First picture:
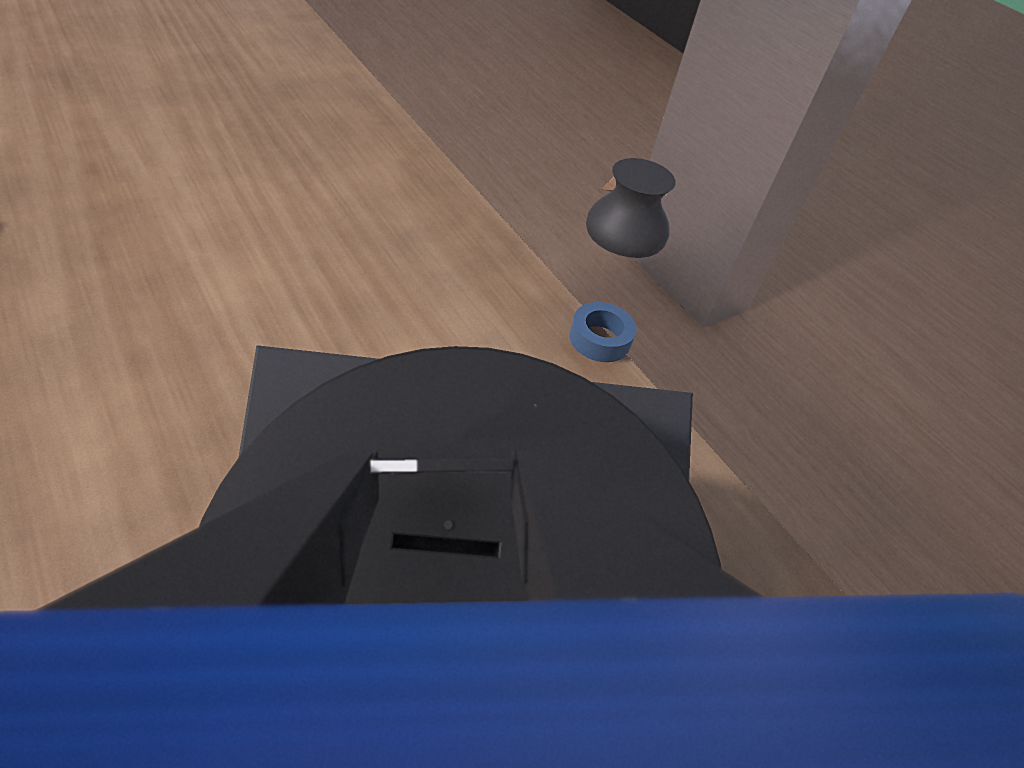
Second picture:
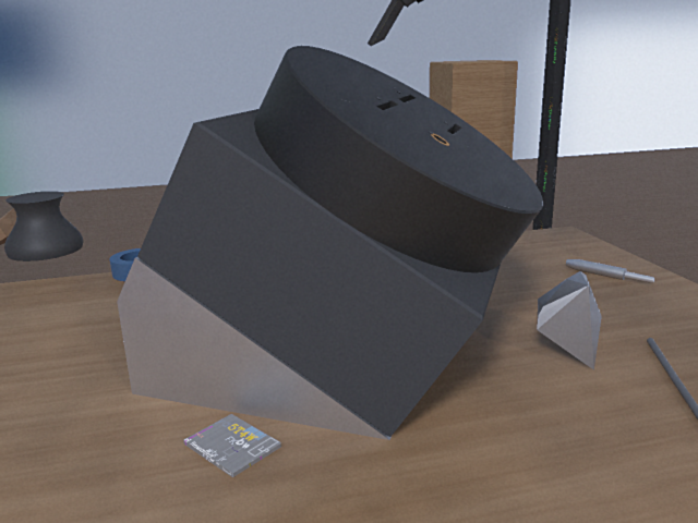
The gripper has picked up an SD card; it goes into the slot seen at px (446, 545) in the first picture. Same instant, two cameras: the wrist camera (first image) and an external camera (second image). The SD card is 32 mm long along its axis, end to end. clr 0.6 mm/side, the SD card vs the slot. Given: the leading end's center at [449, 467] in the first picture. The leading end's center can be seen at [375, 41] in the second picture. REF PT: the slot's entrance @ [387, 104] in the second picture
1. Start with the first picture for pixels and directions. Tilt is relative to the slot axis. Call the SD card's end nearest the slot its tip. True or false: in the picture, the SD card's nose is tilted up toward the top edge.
True
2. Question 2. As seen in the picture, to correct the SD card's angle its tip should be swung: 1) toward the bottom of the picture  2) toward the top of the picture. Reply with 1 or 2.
1
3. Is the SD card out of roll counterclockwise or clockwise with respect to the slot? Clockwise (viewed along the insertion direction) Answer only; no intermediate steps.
counterclockwise
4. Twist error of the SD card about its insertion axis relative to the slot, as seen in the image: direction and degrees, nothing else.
counterclockwise 5.8°
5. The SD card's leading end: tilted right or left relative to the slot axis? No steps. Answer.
right
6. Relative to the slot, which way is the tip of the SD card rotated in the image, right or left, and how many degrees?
Right, 3.5 degrees
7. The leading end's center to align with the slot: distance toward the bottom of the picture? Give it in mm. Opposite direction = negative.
17.2
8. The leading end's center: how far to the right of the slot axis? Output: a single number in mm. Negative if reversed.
0.2
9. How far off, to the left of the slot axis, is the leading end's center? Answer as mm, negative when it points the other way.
-0.2
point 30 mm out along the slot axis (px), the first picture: [448, 554]
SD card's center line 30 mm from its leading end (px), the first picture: [442, 465]
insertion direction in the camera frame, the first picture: [-0.11, 0.17, 0.98]
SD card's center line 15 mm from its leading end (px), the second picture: [394, 8]
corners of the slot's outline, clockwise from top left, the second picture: [375, 105], [391, 100], [397, 104], [382, 109]
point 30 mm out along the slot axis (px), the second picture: [423, 40]
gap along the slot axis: 19.6 mm
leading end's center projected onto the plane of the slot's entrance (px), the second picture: [353, 83]
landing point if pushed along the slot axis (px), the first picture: [448, 472]
